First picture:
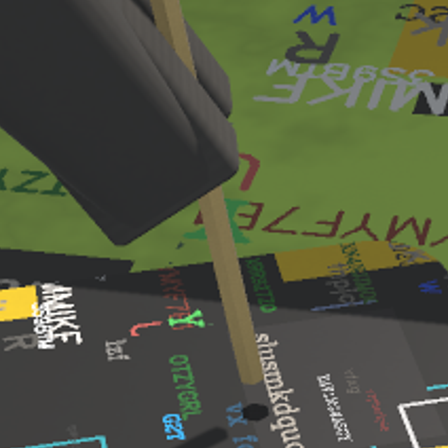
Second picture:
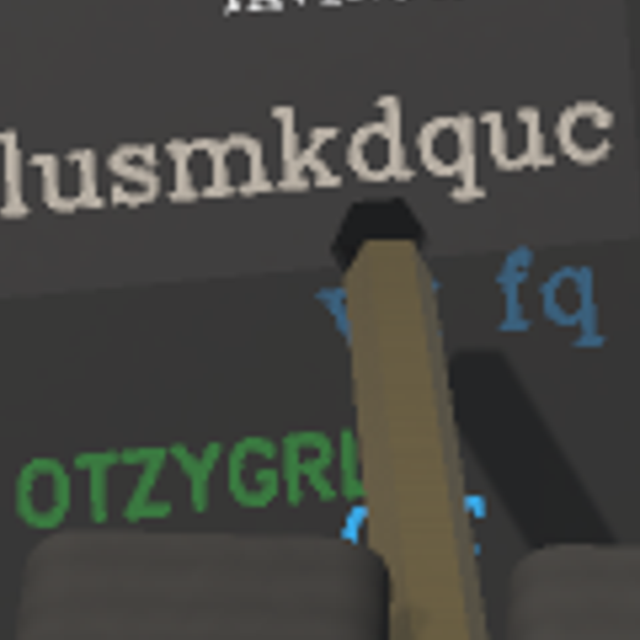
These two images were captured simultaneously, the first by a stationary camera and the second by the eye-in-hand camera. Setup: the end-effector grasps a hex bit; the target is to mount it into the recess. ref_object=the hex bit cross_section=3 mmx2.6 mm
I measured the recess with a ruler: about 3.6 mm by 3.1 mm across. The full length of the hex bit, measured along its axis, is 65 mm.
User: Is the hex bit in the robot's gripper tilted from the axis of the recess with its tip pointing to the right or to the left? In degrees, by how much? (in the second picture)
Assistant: Left, 1°
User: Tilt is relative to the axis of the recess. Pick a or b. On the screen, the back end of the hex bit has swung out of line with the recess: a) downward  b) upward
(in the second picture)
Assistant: a
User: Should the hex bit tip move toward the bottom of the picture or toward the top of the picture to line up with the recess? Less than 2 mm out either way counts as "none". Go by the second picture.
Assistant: none
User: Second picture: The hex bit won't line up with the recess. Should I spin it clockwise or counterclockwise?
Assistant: Spin it 6° counterclockwise.
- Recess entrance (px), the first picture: (255, 412)
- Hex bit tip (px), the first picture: (252, 377)
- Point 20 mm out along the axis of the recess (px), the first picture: (245, 267)
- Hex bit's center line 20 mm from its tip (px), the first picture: (218, 233)
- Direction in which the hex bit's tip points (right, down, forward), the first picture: [0.15, 0.75, 0.65]
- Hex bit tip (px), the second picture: (387, 276)
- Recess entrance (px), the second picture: (380, 245)
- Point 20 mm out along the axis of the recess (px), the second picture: (399, 374)
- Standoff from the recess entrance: 5.1 mm
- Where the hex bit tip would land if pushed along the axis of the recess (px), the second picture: (383, 246)
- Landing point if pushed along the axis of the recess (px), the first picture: (255, 412)
